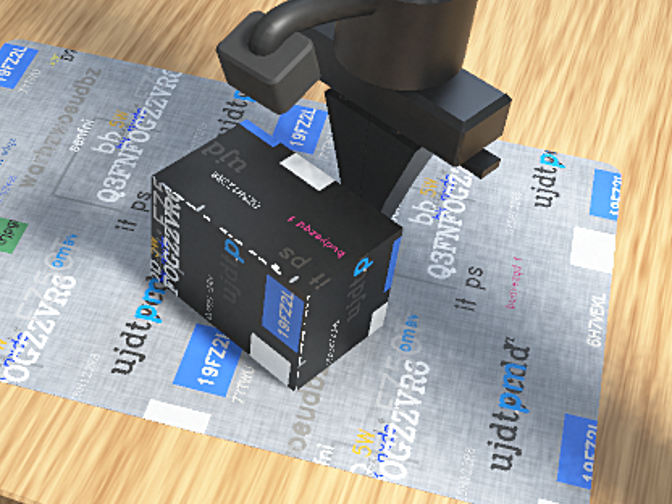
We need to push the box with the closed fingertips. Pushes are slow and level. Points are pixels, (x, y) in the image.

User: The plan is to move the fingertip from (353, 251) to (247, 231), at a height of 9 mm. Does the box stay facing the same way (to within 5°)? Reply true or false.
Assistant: false
